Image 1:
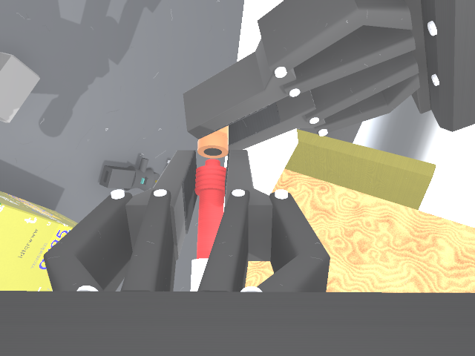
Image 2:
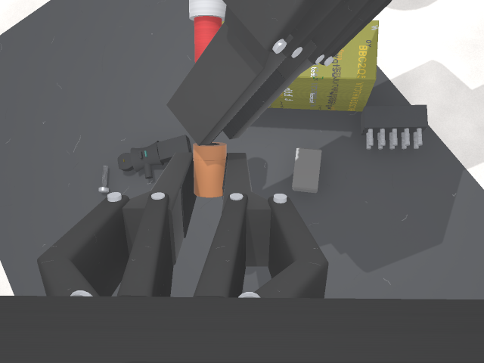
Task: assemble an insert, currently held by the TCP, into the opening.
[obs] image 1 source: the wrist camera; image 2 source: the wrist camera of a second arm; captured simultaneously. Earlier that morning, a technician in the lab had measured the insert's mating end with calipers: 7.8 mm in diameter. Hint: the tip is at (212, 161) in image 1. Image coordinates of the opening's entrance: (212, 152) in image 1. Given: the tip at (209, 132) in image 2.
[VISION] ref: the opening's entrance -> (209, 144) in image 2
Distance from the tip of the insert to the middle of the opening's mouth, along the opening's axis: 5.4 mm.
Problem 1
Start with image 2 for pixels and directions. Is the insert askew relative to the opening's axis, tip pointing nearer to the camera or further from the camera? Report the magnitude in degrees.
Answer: 0°
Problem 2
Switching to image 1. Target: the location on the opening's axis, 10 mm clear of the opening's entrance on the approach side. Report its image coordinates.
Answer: (212, 170)
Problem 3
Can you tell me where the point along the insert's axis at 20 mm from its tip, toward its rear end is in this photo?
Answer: (211, 199)
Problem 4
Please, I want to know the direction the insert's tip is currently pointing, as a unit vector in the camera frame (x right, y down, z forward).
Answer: [0.00, -0.93, 0.36]
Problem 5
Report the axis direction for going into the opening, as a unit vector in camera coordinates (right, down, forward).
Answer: [0.00, -0.93, 0.36]
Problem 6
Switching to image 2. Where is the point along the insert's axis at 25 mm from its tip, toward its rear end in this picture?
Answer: (208, 76)
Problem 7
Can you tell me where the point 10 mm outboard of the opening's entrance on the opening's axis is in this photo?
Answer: (209, 122)
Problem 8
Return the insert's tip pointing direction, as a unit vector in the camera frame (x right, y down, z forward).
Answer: [-0.01, 0.97, 0.24]
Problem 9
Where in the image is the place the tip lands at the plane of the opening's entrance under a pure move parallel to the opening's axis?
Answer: (209, 144)
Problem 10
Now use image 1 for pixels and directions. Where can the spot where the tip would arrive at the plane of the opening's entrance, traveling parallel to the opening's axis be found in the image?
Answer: (213, 152)
